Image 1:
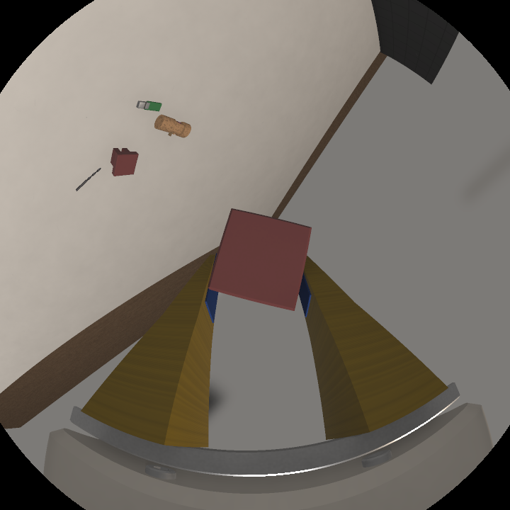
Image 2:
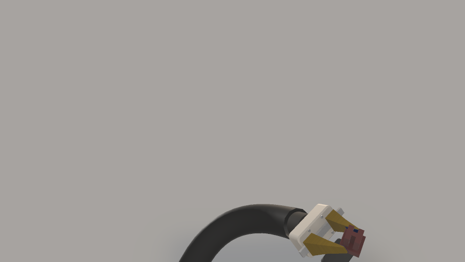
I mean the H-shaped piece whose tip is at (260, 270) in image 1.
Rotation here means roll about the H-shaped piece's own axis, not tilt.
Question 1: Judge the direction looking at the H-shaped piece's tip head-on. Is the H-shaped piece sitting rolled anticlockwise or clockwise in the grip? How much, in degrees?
17.8° anticlockwise
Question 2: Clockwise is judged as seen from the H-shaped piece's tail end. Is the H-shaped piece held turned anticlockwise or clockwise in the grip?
Clockwise
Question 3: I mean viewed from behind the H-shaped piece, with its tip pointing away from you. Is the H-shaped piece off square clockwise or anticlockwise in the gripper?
Clockwise
